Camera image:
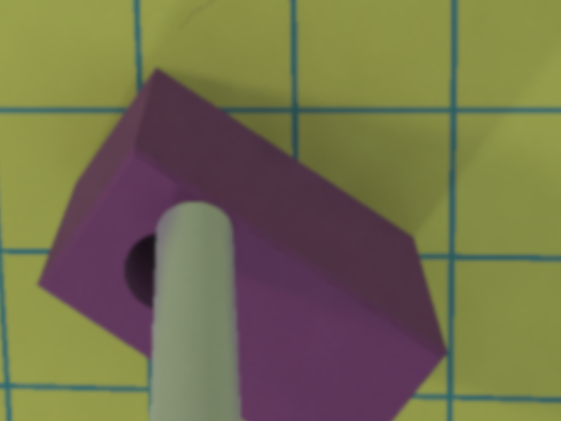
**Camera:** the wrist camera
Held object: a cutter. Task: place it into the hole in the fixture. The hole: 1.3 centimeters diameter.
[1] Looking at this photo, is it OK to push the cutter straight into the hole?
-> No. Tilt the cutter's rear end 5° left and 16° to the near side, pivoting on its leading end. Shift the cutter 3.2 mm left and 8.7 mm to the far side. Then push it straight in.
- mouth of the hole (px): (166, 272)
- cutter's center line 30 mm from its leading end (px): (195, 392)
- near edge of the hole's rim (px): (172, 232)
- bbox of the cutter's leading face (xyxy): [165, 203, 224, 248]
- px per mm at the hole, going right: 6.6
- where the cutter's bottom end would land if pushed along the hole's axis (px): (195, 222)
